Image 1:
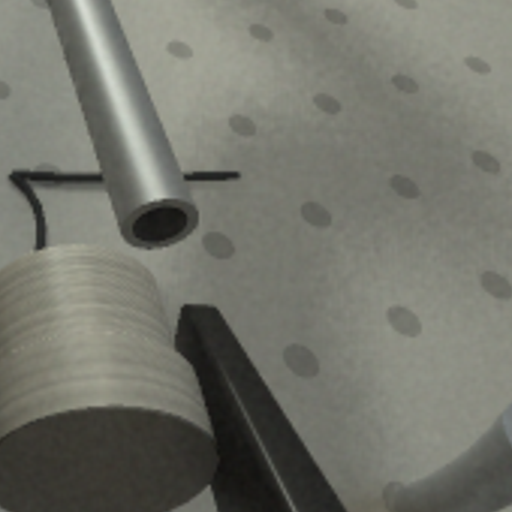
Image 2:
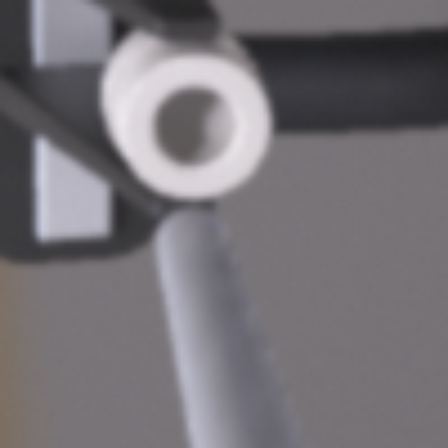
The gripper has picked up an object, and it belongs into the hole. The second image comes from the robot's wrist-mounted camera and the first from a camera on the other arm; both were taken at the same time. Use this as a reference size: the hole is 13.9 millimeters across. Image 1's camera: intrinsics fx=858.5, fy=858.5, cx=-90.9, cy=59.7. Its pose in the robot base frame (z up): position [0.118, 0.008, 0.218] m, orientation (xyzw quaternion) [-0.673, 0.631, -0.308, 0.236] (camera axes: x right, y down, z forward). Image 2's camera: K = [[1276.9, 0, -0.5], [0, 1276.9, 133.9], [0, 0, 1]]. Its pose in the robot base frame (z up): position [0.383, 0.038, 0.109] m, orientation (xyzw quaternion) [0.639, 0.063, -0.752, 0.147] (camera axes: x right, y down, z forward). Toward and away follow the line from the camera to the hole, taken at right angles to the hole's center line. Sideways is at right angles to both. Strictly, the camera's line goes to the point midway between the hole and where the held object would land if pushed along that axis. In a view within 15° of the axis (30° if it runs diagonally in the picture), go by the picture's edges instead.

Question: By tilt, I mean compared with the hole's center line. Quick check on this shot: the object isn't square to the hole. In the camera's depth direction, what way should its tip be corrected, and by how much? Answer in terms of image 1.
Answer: Toward the camera, 4°

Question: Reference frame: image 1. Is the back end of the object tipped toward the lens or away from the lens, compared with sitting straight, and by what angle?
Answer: Toward the lens, 4°

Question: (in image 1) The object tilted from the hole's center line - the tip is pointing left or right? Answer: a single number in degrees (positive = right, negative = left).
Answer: +3
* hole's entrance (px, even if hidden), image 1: (67, 301)
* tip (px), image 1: (159, 224)
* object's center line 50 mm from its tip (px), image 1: (85, 19)
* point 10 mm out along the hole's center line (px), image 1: (57, 245)
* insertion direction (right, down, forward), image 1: [0.00, 0.60, -0.80]
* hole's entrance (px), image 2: (196, 128)
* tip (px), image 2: (193, 243)
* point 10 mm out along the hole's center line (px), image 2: (205, 146)
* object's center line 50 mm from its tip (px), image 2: (227, 369)
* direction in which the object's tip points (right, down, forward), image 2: [0.06, -0.22, 0.97]
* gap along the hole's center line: 12.4 mm
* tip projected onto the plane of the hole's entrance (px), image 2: (183, 215)
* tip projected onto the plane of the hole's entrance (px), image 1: (180, 293)

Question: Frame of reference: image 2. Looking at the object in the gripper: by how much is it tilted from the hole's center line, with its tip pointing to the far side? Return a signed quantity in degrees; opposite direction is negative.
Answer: +5

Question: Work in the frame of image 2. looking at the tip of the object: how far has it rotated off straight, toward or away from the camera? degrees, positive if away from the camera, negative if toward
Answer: +5°
